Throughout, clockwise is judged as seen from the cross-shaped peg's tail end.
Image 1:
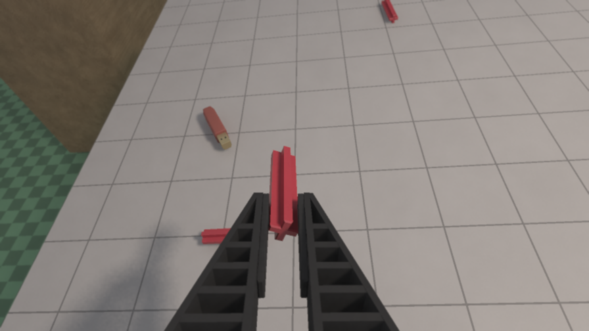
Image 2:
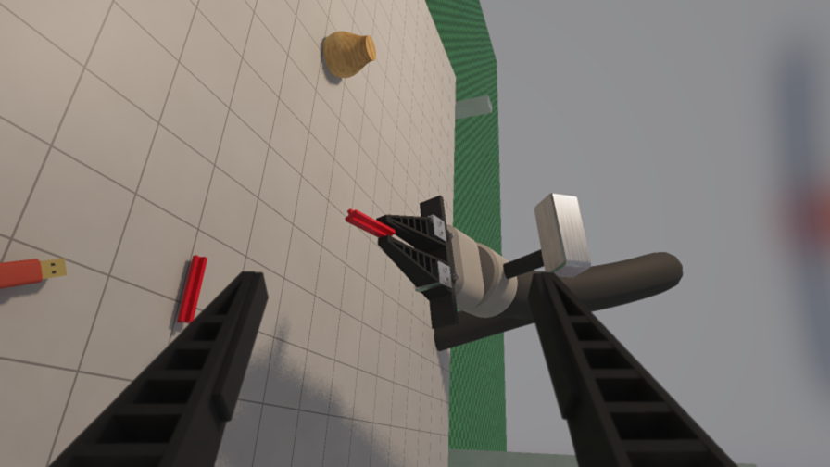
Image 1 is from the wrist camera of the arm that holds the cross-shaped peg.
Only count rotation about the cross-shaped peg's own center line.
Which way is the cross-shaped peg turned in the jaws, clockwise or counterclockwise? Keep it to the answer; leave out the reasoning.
clockwise
